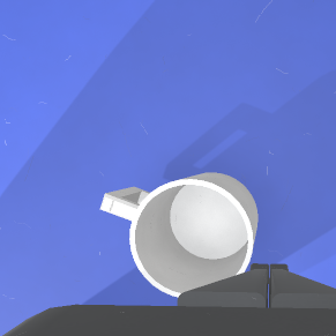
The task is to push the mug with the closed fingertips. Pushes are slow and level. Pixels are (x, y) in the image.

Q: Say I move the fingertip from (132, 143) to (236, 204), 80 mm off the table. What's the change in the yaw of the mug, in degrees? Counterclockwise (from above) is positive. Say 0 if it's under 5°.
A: -40
